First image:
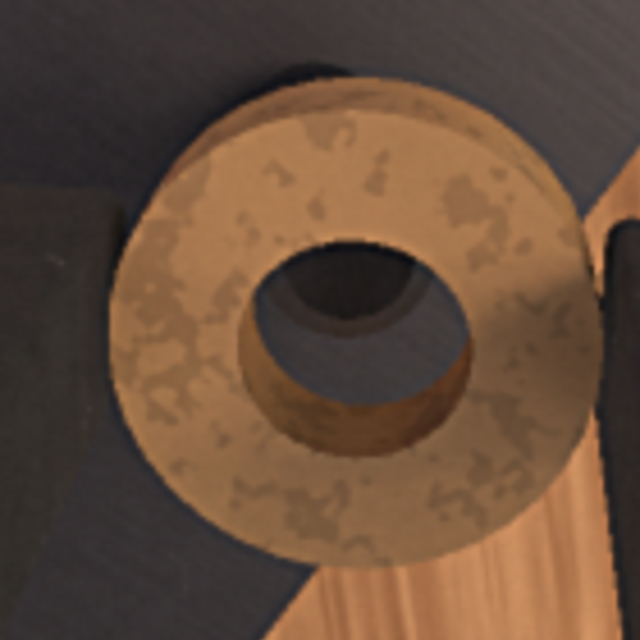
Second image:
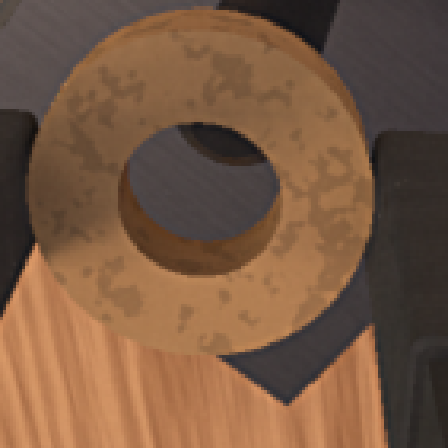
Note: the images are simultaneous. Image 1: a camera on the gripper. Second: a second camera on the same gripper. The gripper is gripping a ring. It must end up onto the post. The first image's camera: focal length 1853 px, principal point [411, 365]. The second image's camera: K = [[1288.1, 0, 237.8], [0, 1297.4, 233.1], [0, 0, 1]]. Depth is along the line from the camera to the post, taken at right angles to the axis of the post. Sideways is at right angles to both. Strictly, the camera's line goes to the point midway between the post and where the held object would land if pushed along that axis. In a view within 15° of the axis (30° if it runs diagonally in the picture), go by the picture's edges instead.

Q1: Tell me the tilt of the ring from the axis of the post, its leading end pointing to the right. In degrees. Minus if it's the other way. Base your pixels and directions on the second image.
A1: -4.9
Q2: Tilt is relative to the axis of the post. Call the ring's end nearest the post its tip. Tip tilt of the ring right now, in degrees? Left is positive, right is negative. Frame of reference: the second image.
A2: +4.9°
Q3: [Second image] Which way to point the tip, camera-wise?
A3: Toward the camera.
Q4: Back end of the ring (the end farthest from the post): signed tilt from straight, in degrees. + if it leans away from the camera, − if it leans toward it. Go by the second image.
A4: -8.7°
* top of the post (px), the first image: [349, 255]
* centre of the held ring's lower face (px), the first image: [363, 304]
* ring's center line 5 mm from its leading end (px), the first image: [358, 332]
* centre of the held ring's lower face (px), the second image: [205, 169]
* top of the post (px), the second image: [231, 114]
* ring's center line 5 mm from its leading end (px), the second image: [202, 188]
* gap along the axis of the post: 13.4 mm
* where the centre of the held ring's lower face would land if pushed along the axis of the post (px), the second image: [231, 113]
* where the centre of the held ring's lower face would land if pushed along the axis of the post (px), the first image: [349, 257]
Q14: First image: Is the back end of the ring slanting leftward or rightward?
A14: It slants leftward.
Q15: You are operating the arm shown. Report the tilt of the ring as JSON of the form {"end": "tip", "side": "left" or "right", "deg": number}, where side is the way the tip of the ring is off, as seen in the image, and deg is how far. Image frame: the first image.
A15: {"end": "tip", "side": "right", "deg": 7.9}
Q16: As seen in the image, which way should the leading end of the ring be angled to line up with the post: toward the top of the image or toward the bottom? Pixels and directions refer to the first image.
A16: bottom
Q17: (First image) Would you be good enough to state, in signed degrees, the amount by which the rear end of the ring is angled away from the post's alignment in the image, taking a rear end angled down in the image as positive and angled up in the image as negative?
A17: +6.0°
